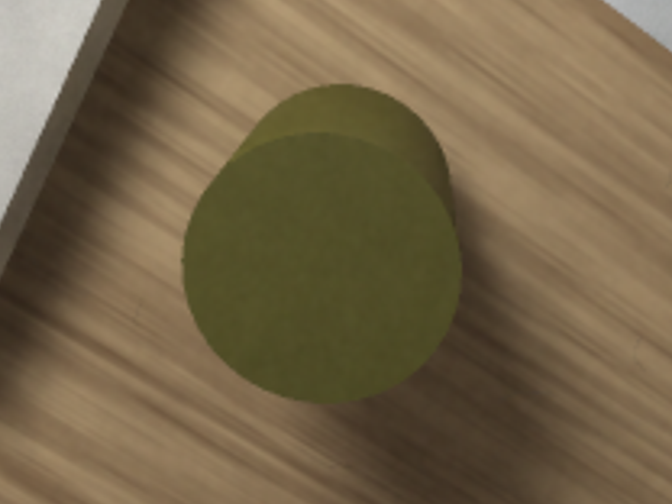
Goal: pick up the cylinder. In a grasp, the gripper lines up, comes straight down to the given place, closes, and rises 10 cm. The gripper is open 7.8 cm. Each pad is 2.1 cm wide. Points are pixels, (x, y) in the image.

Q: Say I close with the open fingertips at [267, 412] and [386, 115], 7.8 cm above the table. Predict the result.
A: It's held firmly, and lifts cleanly.
